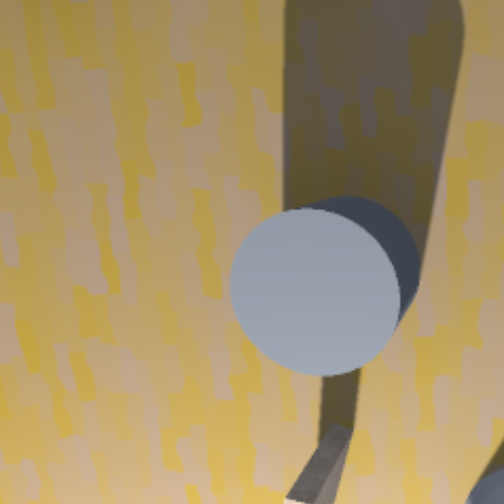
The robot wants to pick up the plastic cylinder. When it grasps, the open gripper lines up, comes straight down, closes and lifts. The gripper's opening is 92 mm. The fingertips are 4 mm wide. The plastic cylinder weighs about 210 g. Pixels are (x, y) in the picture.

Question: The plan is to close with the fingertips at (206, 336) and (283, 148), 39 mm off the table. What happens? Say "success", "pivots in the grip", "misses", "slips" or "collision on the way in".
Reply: misses
